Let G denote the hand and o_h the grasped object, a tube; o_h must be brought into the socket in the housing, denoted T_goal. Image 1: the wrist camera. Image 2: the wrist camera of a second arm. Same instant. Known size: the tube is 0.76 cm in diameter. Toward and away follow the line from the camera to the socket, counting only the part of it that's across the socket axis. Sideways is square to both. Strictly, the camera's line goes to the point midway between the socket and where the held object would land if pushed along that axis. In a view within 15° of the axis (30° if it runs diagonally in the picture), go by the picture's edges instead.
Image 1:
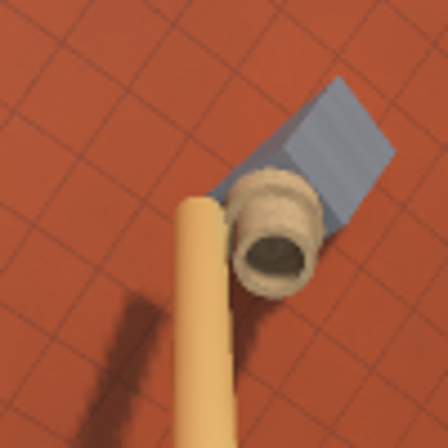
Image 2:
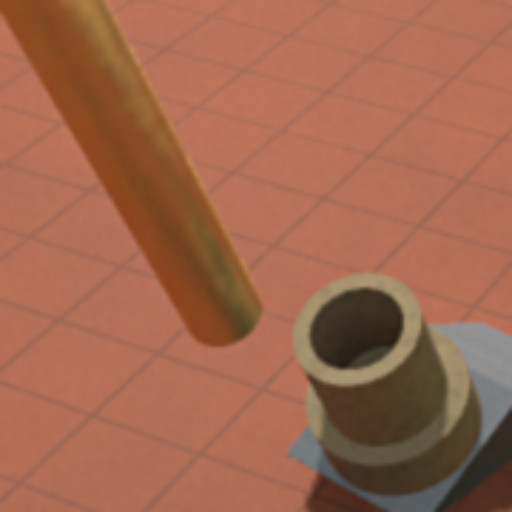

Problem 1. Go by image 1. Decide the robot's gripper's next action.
Shift the tube 11 mm right and 8 mm away from the camera. Then guide it straight in.
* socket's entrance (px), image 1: (274, 261)
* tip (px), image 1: (198, 219)
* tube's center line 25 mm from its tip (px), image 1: (200, 298)
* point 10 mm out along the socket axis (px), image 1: (277, 292)
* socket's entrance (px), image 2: (356, 328)
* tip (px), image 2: (224, 313)
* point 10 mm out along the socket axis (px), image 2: (326, 266)
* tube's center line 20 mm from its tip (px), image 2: (154, 186)
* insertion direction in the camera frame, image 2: [0.30, 0.54, 0.79]
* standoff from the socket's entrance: 0 mm
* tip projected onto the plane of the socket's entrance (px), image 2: (225, 314)
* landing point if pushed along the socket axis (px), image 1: (198, 218)
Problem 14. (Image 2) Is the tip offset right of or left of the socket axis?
left
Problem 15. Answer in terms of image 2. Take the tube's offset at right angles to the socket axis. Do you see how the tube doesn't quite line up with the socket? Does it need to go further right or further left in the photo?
It needs to go further right.
